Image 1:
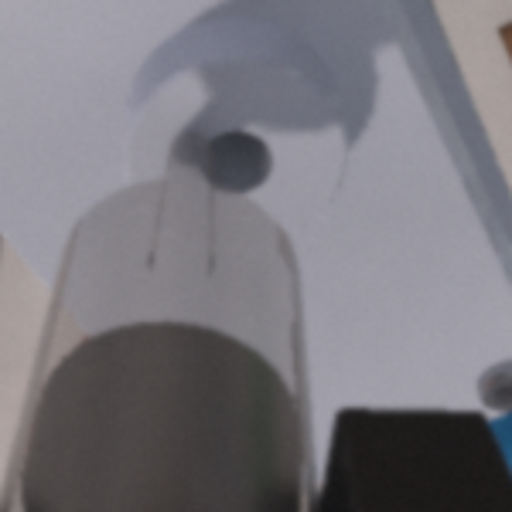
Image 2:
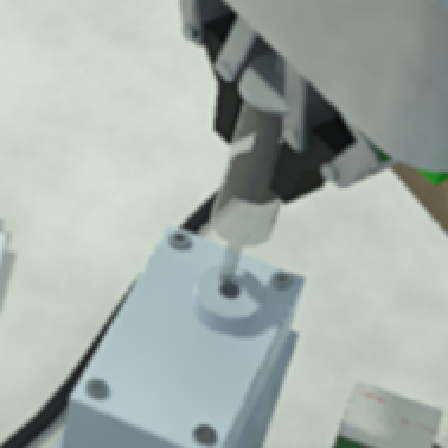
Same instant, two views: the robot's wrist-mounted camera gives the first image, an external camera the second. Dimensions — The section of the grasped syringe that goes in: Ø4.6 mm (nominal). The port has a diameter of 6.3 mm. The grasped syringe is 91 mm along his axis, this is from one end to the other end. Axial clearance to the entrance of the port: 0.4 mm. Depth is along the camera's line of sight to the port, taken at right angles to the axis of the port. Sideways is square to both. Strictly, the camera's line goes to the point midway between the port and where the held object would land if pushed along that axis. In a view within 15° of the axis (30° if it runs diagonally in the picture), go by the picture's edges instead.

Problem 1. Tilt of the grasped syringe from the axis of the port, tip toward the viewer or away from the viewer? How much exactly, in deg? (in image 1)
Away, 6 degrees
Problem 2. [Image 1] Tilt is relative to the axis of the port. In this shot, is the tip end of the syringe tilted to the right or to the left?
It's tilted to the right.
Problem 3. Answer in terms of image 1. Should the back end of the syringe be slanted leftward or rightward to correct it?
It should be slanted rightward.
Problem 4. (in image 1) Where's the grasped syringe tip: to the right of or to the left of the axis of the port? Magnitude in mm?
Left, 3.8 mm
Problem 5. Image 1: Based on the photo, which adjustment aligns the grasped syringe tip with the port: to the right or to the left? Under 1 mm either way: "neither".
Right
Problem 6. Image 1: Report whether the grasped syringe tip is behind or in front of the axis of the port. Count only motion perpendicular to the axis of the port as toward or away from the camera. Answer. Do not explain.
In front
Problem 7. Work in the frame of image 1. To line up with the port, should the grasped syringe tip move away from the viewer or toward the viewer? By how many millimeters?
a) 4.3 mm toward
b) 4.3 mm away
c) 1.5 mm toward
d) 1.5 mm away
d
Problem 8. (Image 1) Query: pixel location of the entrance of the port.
x=236, y=163
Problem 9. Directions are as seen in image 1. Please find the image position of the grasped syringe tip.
x=190, y=152
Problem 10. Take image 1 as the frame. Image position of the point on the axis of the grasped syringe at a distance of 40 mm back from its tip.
x=163, y=476
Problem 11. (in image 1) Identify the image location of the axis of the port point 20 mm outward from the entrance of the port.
x=248, y=314
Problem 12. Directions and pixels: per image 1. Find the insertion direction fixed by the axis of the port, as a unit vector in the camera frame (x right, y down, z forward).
[-0.02, -0.68, 0.74]
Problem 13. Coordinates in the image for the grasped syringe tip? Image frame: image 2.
x=225, y=278
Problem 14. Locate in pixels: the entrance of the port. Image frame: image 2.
x=230, y=290
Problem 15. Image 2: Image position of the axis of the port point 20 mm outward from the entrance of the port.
x=242, y=244
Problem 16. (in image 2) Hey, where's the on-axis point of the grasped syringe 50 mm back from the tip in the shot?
x=265, y=146
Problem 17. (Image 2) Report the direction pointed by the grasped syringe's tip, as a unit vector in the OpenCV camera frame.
[-0.03, 0.72, 0.69]
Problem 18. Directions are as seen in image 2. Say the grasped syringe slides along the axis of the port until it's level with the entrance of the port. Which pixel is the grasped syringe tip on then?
x=225, y=279
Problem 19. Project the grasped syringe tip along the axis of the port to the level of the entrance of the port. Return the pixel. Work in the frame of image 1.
x=190, y=150
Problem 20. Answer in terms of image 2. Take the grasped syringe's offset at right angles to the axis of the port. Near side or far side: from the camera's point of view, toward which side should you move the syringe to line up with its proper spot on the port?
Near side
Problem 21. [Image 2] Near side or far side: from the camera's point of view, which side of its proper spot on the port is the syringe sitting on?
Far side
